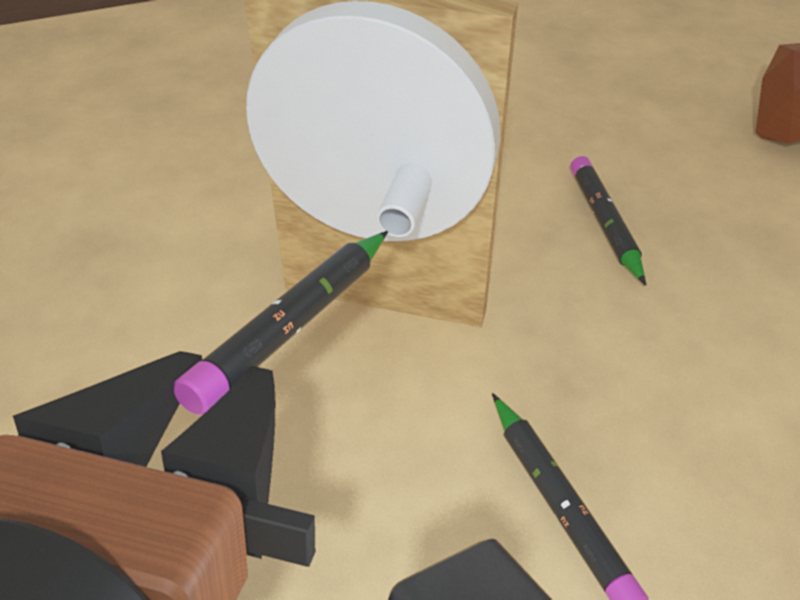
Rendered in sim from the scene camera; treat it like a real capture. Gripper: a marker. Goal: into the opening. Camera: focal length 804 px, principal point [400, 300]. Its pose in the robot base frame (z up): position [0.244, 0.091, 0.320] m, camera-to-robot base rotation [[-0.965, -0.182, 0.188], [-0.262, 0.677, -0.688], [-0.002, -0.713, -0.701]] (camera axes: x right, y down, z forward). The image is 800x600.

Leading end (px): [387, 231]
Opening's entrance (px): [395, 222]
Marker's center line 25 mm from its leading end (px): [354, 259]
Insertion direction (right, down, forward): [0.26, -0.68, 0.69]
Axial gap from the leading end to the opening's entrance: 8.0 mm
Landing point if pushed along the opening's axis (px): [392, 220]
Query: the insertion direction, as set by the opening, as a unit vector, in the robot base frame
[0.00, -1.00, 0.00]
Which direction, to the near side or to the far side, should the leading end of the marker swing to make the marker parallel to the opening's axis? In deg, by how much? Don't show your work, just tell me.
3° to the near side
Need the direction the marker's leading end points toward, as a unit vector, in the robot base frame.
[-0.27, -0.95, -0.14]
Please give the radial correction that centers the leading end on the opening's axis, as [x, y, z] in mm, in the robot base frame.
[-1.3, 0.0, -0.8]
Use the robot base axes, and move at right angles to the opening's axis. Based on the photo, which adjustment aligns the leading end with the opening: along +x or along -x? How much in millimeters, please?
1.3 mm -x
